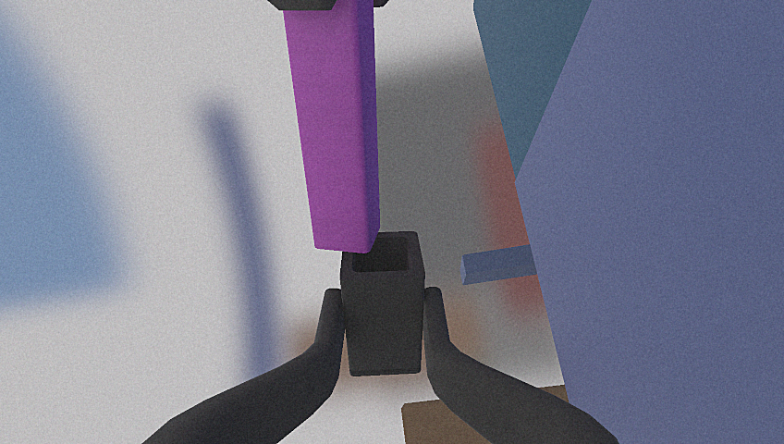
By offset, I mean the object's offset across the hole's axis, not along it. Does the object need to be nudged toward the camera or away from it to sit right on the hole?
Toward it
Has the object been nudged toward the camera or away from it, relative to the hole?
Away from it
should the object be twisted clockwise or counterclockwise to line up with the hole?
counterclockwise
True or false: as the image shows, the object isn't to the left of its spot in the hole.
False
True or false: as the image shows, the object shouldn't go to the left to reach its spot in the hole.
True
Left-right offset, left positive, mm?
7.9 mm
